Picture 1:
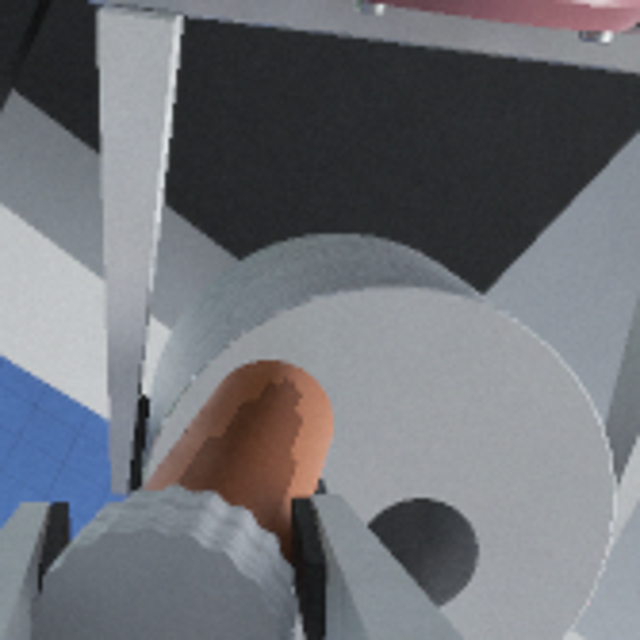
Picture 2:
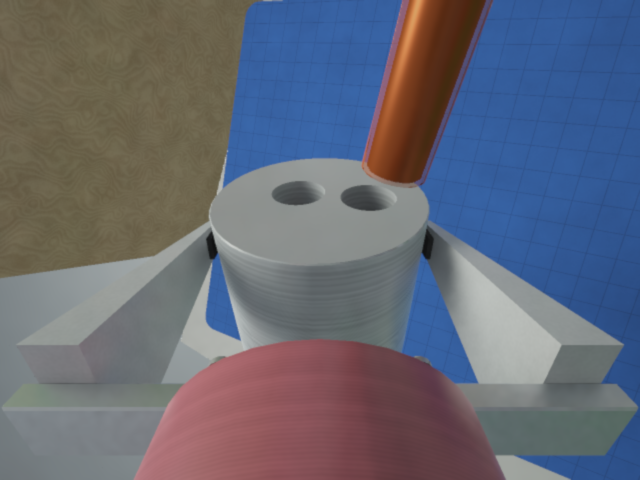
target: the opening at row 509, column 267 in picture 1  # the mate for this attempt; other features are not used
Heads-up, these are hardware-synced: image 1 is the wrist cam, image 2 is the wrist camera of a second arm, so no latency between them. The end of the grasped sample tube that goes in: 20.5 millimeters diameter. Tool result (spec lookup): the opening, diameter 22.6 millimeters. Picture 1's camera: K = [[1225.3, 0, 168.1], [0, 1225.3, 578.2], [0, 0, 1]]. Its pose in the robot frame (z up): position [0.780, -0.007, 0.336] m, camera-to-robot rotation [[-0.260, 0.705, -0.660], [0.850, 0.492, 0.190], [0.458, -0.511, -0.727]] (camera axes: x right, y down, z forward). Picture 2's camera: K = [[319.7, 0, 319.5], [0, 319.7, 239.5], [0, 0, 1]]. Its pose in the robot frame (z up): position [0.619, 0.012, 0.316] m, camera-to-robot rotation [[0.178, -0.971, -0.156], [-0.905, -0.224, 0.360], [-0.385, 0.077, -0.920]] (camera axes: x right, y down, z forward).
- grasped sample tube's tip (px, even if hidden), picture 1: x=270, y=421
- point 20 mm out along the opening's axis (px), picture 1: x=275, y=548
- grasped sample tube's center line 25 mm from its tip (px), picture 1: x=247, y=466
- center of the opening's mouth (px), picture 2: x=368, y=197
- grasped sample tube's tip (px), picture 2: x=392, y=175
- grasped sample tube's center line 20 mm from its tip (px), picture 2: x=412, y=109
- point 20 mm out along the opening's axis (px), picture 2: x=371, y=148
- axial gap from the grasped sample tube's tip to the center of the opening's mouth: 18.6 mm
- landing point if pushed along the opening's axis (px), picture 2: x=386, y=224
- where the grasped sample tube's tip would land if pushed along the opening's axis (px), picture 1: x=263, y=394
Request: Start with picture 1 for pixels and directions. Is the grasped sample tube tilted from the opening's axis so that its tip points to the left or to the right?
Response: right
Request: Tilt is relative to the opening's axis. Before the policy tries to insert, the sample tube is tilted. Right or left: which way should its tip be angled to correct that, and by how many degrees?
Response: Left, 11 degrees
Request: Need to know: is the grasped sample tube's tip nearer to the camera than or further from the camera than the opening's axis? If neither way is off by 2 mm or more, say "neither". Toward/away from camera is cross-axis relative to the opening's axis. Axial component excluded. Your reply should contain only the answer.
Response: nearer
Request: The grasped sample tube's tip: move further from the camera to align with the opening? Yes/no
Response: yes
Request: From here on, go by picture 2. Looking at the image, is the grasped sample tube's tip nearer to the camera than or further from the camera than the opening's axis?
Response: nearer
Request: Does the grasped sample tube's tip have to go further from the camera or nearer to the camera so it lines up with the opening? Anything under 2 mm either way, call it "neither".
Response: further
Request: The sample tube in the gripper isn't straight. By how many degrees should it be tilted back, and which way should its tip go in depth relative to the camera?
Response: 4°, tip away from the camera
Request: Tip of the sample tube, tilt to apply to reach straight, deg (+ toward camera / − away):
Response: -4°
